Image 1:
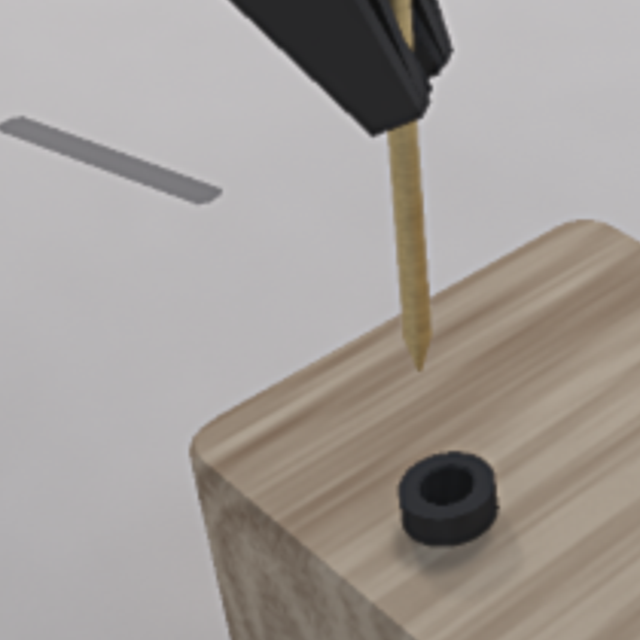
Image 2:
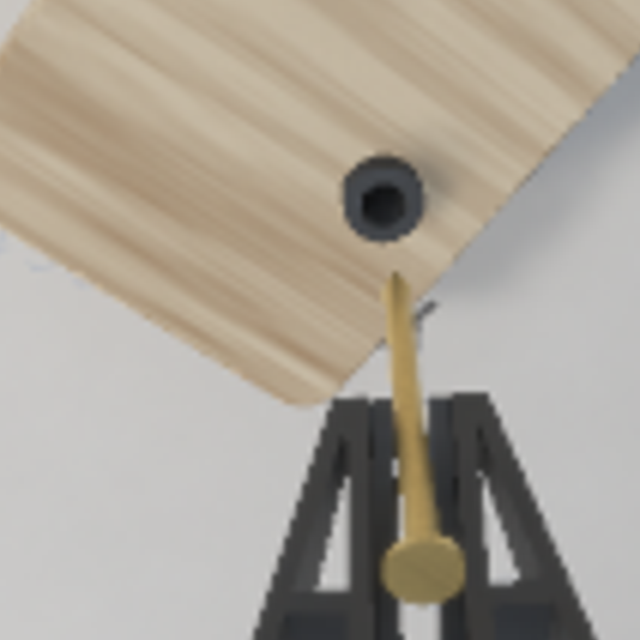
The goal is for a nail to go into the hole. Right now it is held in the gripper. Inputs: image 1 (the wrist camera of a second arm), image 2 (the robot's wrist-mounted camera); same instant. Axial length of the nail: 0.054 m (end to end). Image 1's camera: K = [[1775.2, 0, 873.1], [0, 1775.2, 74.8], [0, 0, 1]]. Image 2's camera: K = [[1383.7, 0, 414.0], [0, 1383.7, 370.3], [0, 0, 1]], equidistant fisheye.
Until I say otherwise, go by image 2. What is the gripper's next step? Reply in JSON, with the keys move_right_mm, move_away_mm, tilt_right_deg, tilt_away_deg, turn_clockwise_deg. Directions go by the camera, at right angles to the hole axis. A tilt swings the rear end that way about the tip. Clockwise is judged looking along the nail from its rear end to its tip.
{"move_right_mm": 0.2, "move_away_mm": -1.2, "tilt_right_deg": 2, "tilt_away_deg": 2, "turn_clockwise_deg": 0}
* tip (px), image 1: [420, 370]
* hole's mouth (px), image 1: [446, 484]
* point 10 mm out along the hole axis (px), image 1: [437, 410]
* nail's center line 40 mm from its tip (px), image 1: [393, 8]
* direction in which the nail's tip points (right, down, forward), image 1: [-0.06, 0.88, 0.47]
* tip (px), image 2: [395, 272]
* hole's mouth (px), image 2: [384, 205]
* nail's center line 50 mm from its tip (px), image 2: [422, 544]
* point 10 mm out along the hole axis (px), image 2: [391, 242]
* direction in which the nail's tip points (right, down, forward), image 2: [-0.05, -0.49, 0.87]
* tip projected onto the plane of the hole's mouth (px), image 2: [384, 215]
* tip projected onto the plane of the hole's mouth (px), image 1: [435, 484]
